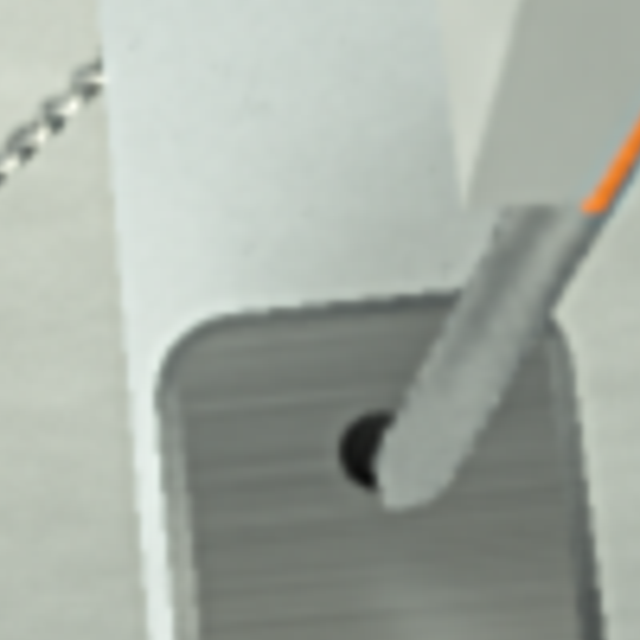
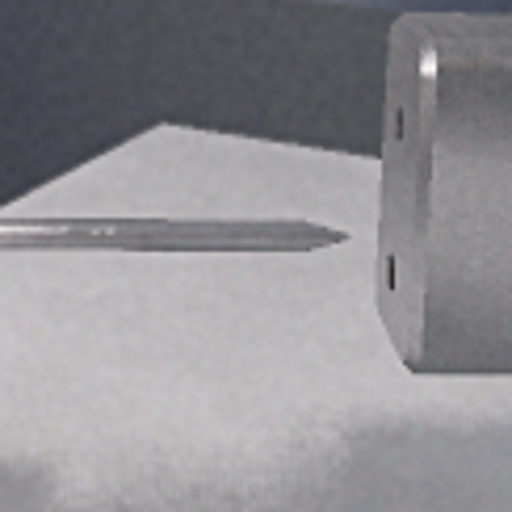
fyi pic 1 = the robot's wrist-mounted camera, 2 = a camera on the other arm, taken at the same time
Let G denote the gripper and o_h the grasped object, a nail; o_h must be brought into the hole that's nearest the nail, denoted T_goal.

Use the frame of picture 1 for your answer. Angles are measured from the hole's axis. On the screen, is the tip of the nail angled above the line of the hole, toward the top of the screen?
No
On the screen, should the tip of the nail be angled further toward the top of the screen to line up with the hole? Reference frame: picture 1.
Yes
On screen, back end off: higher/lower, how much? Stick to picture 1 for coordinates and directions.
Higher, 5°
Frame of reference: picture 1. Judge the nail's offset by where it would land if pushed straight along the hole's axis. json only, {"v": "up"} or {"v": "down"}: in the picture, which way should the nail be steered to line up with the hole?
{"v": "up"}
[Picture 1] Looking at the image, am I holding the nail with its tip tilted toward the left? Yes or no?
Yes
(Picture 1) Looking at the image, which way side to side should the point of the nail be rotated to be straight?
Right
